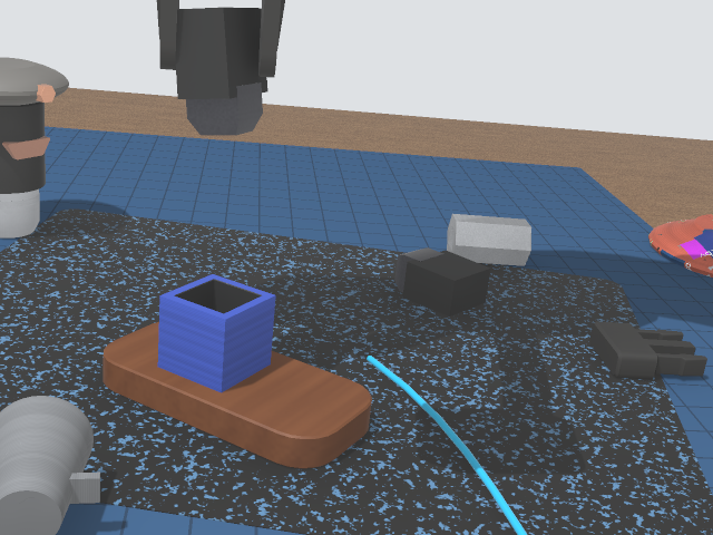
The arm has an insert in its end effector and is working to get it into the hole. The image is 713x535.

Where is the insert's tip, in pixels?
(226, 133)

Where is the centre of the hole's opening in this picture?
(218, 295)

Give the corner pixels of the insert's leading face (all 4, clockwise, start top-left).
(200, 135), (218, 130), (252, 131), (235, 135)

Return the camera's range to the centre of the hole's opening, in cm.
28.5 cm

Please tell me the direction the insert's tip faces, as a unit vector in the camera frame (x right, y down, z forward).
[0.03, 0.97, 0.25]

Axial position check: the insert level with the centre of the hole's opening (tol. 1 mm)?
No

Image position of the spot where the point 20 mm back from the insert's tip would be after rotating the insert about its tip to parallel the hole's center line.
(230, 63)

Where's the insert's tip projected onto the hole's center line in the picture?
(227, 138)

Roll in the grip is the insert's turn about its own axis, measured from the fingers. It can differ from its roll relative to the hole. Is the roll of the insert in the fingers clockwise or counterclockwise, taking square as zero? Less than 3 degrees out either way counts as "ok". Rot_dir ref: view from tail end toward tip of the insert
Clockwise

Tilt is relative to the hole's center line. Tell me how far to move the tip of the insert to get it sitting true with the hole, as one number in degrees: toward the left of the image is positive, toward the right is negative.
7°

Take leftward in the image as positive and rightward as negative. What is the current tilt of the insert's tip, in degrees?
-7°

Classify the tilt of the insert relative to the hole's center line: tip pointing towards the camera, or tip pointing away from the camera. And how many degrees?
7 degrees towards

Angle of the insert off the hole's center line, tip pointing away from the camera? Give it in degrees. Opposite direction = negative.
-7

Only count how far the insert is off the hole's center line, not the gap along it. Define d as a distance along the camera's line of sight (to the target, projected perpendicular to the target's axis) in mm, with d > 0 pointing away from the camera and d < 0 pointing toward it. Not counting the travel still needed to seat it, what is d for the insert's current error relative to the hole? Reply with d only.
6.9

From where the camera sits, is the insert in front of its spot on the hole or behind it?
behind

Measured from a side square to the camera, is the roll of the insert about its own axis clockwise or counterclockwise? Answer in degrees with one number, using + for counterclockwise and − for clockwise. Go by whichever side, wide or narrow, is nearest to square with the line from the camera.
-27

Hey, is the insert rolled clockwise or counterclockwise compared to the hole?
Counterclockwise
